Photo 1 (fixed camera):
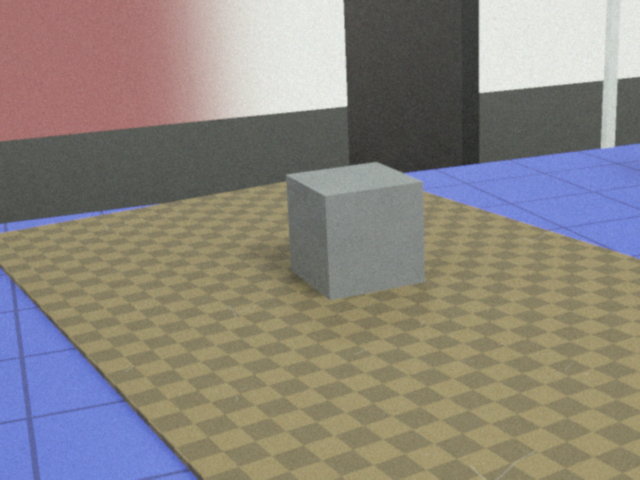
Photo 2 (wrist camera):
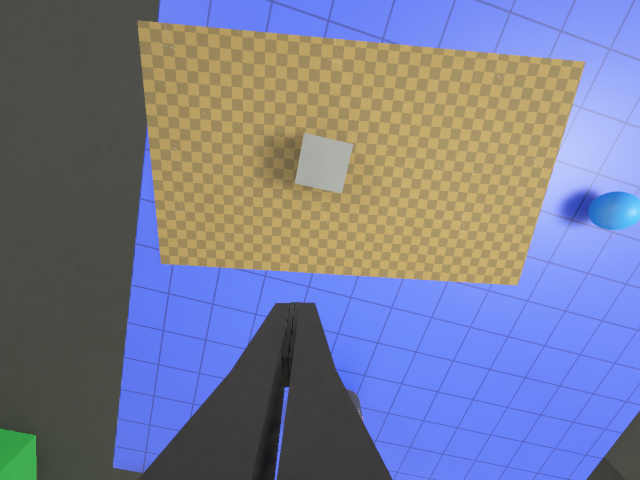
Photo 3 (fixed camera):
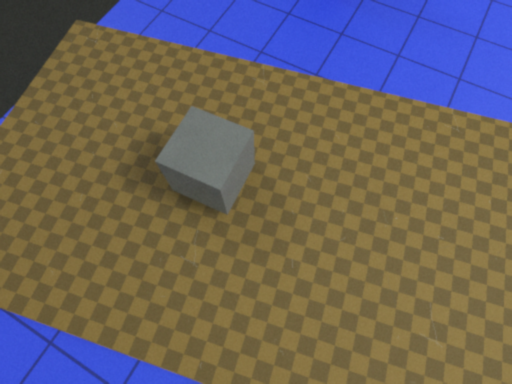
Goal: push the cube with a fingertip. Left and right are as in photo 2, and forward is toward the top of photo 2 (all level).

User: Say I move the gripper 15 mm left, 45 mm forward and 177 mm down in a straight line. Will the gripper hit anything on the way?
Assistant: Yes.
